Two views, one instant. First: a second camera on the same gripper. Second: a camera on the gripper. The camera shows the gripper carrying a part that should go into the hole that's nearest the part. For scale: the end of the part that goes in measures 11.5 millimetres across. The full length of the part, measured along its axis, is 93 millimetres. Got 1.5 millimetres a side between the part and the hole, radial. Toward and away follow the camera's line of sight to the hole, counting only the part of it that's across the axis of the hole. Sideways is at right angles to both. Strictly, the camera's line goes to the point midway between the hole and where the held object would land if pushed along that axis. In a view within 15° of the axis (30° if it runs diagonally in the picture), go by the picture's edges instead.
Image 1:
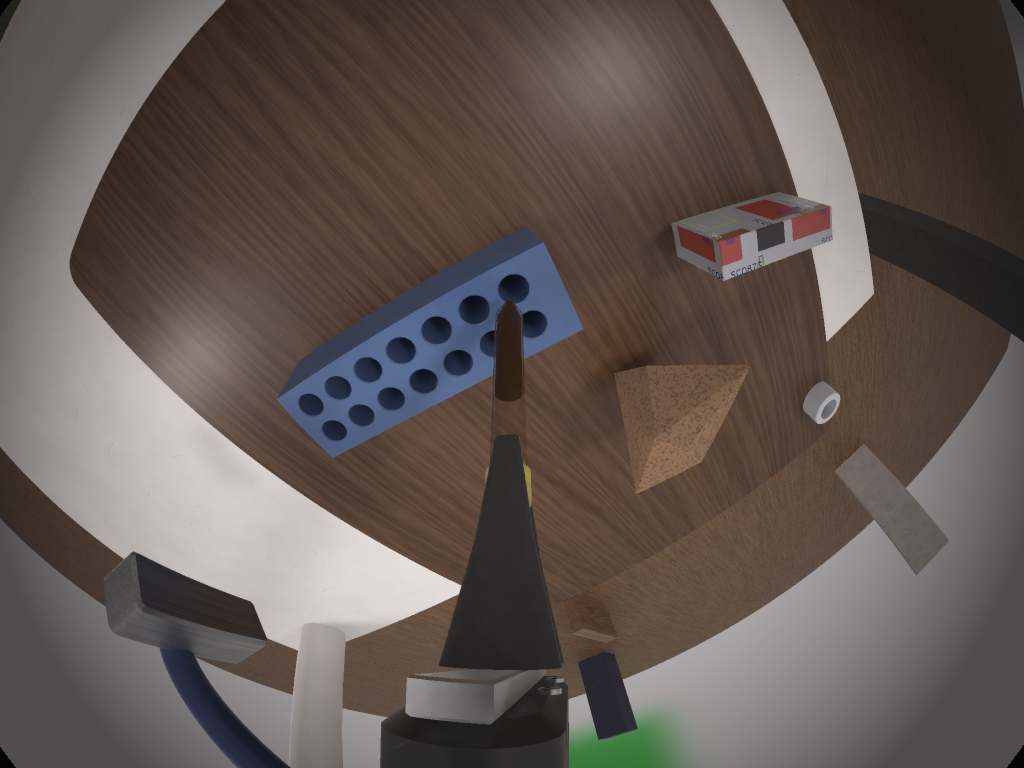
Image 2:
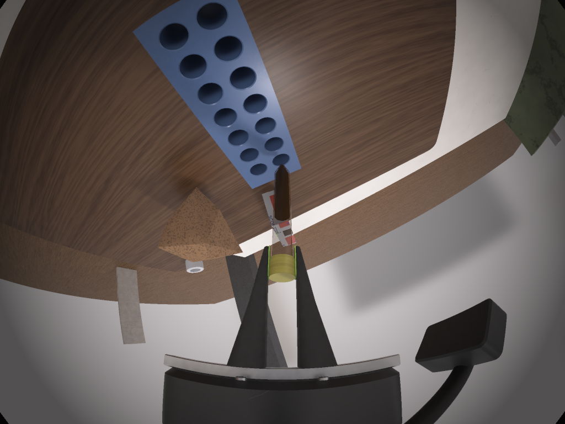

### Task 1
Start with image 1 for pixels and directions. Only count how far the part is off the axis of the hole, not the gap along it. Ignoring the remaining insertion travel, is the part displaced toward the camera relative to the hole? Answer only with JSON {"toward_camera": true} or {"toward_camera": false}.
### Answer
{"toward_camera": false}
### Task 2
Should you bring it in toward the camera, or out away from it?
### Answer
In toward the camera
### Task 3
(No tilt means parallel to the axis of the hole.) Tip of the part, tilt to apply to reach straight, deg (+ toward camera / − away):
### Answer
-14°
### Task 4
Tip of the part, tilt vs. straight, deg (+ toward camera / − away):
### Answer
14°
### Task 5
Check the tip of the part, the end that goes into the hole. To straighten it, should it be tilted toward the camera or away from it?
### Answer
Away from it
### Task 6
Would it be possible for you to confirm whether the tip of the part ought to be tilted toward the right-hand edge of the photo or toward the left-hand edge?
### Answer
It ought to be tilted toward the left-hand edge.
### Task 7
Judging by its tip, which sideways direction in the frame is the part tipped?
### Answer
Right
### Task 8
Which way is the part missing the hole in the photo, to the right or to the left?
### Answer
It's missing it to the left.
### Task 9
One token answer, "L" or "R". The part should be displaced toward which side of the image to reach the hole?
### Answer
R
